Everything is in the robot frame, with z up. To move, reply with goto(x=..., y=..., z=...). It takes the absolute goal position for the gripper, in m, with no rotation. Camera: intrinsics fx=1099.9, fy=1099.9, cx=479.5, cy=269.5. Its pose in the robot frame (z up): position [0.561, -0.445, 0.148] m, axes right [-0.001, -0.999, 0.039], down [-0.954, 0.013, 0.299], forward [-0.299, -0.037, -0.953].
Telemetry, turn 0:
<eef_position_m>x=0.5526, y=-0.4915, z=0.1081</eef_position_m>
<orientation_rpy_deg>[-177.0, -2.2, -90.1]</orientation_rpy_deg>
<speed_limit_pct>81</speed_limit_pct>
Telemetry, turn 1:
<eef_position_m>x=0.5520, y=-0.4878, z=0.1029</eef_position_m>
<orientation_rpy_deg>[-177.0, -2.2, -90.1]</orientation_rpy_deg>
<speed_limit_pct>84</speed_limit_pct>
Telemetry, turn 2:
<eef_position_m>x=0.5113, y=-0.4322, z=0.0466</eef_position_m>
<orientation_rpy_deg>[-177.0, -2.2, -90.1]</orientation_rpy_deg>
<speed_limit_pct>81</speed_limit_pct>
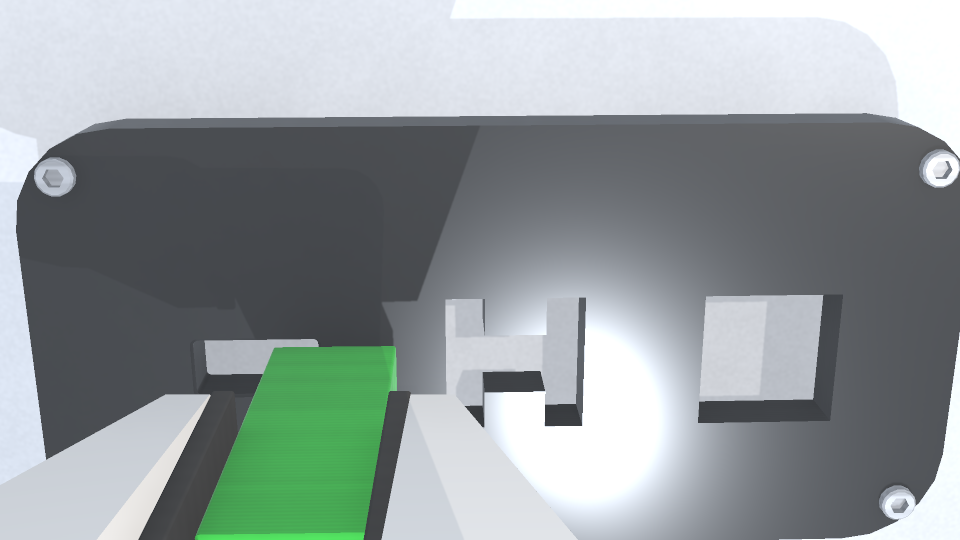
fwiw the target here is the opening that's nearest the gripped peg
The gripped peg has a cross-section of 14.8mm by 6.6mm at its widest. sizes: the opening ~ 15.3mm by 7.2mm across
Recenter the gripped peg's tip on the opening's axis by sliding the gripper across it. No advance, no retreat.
goto(x=0.5109, y=-0.4222, z=0.0466)
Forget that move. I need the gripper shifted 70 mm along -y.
goto(x=0.5113, y=-0.5022, z=0.0466)
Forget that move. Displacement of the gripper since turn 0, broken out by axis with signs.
x=-0.0413, y=0.0593, z=-0.0615
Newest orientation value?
[-177.0, -2.2, -90.1]
